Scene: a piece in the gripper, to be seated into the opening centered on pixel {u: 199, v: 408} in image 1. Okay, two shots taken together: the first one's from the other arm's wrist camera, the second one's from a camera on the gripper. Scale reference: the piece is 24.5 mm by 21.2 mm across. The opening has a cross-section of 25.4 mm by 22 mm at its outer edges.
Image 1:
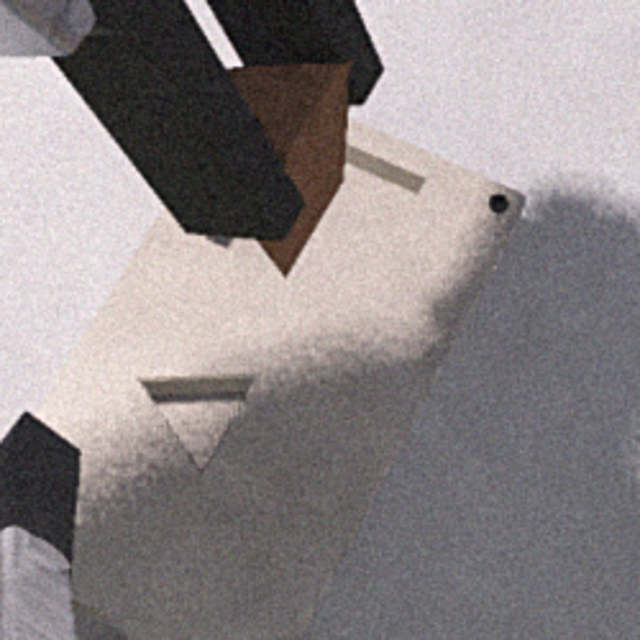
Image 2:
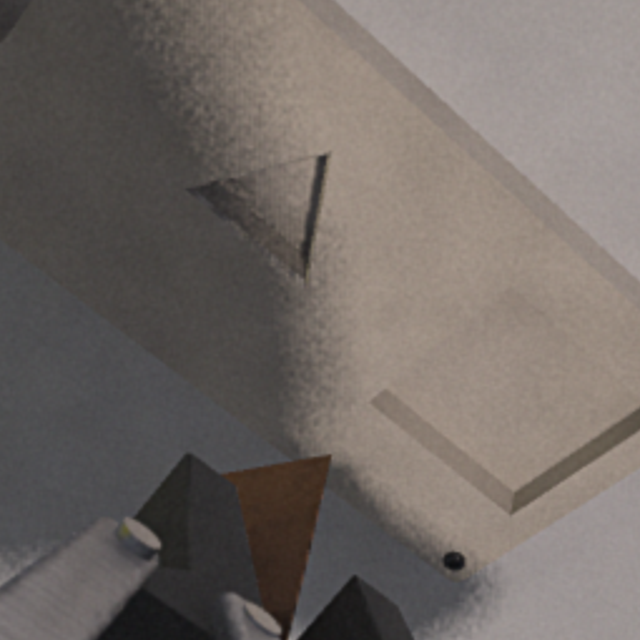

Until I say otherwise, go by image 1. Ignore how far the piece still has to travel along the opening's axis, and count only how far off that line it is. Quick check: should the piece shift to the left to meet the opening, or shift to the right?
It should shift to the left.
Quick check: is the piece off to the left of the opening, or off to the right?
It's off to the right.
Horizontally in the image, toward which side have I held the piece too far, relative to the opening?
The right.
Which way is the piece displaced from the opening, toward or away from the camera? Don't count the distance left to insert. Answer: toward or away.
away
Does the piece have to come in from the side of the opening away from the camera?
Yes
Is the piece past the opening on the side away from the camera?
Yes
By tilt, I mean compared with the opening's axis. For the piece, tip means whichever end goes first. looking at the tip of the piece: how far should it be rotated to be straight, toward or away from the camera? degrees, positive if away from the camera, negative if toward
+2°
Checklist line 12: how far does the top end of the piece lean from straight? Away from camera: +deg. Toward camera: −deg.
2°
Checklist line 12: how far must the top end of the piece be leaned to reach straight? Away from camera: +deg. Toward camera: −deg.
-2°
